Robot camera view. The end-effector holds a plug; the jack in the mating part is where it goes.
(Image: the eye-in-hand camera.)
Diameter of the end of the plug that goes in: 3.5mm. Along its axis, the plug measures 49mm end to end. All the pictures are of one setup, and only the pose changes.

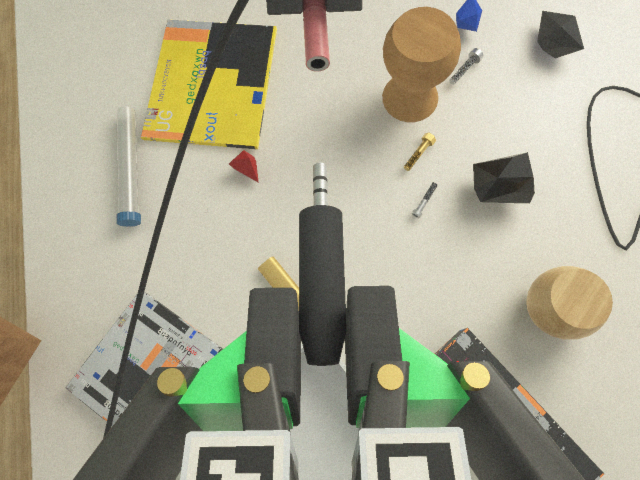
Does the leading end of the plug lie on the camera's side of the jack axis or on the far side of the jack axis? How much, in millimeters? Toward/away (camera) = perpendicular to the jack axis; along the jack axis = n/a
2.0 mm to the far side
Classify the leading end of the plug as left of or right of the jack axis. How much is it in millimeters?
1.1 mm left
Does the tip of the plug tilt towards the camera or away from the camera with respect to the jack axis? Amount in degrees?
4° away
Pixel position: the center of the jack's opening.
(317, 63)
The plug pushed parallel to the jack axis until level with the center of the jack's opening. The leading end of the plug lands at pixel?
(313, 68)
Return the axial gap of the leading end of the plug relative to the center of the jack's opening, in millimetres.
29.0

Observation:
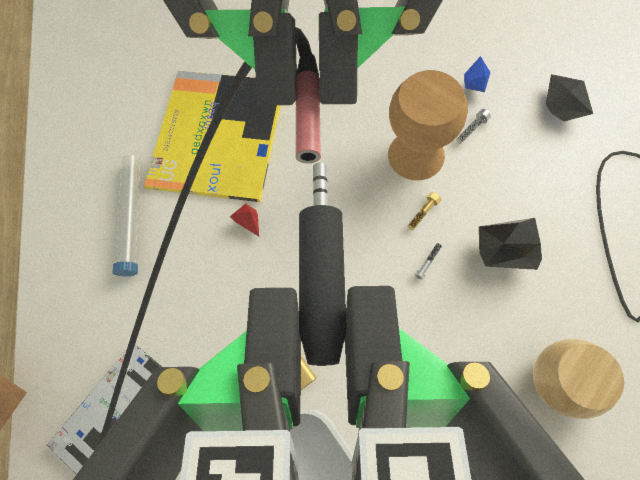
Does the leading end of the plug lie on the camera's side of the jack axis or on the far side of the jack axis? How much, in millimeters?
0.0 mm
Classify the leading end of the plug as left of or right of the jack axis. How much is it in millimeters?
3.0 mm right
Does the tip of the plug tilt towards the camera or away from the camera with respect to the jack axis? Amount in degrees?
0°
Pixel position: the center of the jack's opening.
(308, 156)
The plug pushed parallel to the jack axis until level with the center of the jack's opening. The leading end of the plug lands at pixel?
(319, 156)
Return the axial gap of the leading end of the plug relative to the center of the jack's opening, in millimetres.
2.4

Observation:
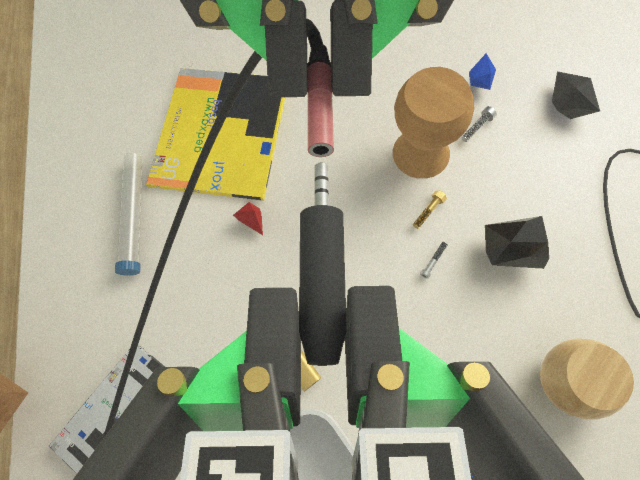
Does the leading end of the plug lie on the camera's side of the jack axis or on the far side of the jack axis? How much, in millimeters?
3.8 mm to the far side
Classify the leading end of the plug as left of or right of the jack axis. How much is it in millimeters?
0.0 mm
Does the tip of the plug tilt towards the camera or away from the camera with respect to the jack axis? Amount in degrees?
0°
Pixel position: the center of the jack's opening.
(320, 150)
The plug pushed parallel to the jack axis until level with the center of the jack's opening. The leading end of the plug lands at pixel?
(321, 158)
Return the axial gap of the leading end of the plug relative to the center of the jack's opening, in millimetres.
1.8

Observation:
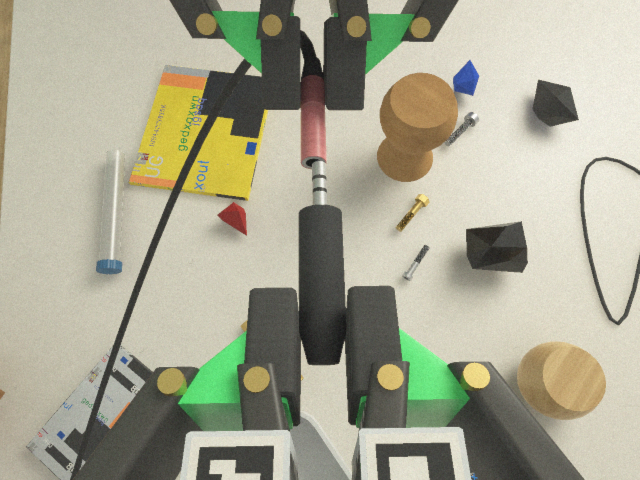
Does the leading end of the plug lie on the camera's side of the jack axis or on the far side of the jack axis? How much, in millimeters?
0.2 mm to the camera's side
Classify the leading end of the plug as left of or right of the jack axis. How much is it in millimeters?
1.3 mm right
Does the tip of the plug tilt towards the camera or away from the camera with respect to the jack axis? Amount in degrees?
1° towards
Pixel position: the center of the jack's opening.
(313, 162)
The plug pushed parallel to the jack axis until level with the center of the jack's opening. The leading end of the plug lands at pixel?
(318, 162)
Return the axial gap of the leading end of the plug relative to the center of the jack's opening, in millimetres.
0.2

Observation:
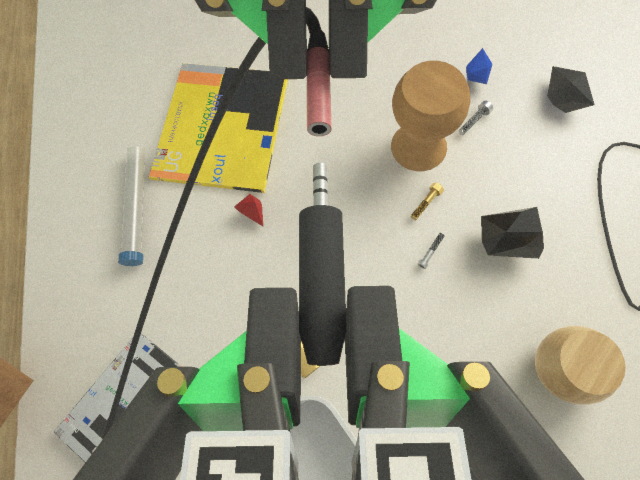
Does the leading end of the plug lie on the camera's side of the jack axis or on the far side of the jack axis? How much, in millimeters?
0.0 mm
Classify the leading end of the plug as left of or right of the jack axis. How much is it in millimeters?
0.0 mm
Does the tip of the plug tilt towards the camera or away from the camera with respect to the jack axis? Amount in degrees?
0°
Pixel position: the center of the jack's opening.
(319, 129)
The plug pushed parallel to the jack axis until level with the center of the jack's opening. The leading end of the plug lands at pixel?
(319, 129)
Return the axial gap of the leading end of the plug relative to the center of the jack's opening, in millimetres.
10.7

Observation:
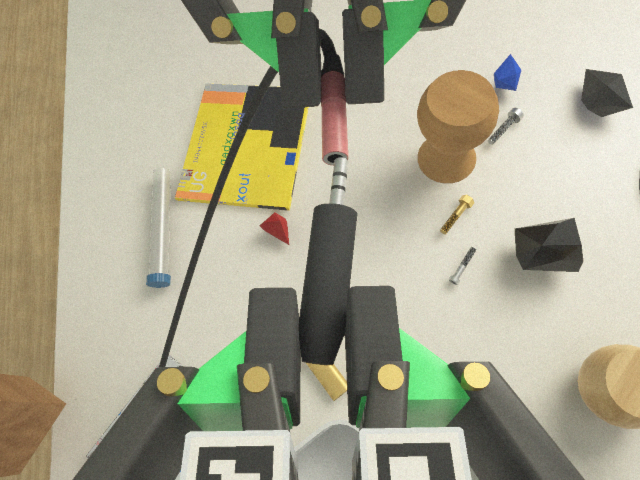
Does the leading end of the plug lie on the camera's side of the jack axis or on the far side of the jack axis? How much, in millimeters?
0.0 mm
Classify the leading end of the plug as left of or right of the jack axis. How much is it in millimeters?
1.6 mm right
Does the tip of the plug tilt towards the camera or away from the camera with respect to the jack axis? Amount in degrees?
5° towards
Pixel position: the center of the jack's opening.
(335, 158)
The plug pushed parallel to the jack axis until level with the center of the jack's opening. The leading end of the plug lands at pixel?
(341, 158)
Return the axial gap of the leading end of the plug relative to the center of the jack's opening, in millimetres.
0.4
